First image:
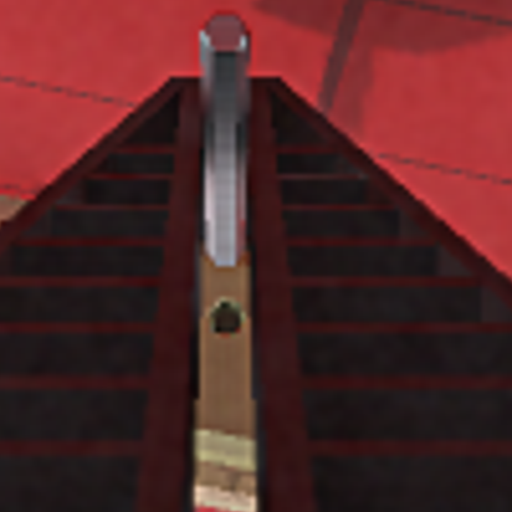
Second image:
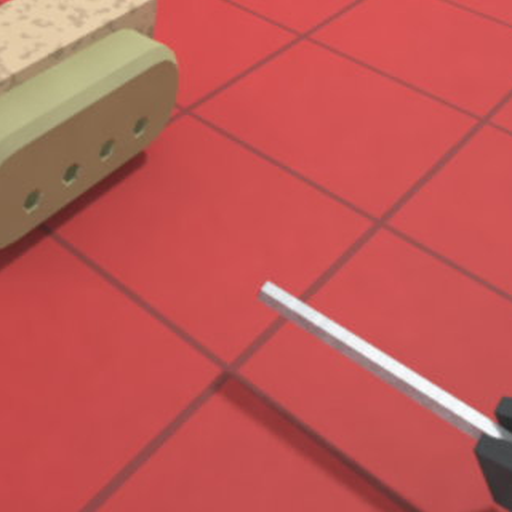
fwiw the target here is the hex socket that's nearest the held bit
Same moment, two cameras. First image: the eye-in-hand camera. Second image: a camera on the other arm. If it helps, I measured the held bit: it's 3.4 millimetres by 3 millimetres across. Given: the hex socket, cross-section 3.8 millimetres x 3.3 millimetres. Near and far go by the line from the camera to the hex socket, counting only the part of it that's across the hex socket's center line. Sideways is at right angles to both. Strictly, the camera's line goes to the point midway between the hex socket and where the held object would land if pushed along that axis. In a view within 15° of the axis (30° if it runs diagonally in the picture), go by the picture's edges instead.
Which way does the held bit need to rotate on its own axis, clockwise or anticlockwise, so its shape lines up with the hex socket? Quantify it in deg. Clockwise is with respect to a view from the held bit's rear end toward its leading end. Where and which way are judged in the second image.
Unclear from this view: somewhere between 27° clockwise and 5° anticlockwise. A closer look or another angle would help.

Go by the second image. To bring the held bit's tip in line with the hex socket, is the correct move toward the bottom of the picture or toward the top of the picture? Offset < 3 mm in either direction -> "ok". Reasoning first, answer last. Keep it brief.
Leading end at (262, 290), hex socket at (71, 174)
Gap along the axis ≈ 37.7 mm
Pushed straight in, it lands at (72, 169)
Its miss has a component of 4.1 px toward the top of the picture
Scale that way ≈ 6.0 px/mm
Offset = 4.1 / 6.0 = 0.7 mm
=> ok
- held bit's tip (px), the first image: (225, 250)
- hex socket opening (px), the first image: (227, 317)
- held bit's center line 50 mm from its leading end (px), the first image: (225, 101)
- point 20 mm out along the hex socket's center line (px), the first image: (227, 279)
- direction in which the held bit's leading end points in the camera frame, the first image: [0.00, 0.30, 0.95]
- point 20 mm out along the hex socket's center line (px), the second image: (165, 233)
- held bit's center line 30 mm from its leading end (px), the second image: (465, 418)
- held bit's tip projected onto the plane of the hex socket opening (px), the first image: (225, 326)
